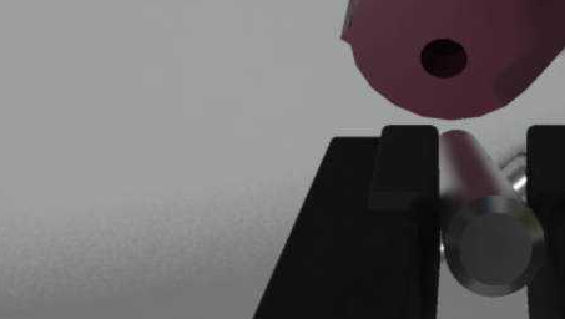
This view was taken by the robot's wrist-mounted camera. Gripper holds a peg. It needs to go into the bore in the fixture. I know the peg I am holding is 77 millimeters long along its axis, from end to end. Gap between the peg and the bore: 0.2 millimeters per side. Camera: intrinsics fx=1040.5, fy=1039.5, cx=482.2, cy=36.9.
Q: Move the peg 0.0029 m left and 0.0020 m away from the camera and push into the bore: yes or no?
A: No. Swing the peg's tail end 2° left and 34° away from the camera, pivoting on its leading end. Then make that move, and push it straight in.
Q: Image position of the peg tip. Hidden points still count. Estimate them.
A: [455, 155]
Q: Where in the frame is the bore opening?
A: [443, 58]
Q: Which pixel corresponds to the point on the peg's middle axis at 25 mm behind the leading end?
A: [463, 174]
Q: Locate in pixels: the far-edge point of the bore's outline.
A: [442, 78]
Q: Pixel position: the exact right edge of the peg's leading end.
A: [474, 156]
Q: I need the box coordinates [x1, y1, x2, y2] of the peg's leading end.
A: [437, 136, 474, 174]
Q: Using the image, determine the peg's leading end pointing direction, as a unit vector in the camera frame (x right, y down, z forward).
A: [-0.07, 0.02, 1.00]
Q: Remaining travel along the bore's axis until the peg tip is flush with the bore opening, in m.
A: 0.0298 m
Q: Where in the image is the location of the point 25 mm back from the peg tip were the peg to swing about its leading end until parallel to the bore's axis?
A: [450, 273]
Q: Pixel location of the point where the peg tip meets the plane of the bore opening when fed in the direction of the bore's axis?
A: [460, 50]
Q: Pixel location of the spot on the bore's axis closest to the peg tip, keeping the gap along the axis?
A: [436, 164]
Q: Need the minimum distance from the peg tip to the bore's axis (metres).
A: 0.0035
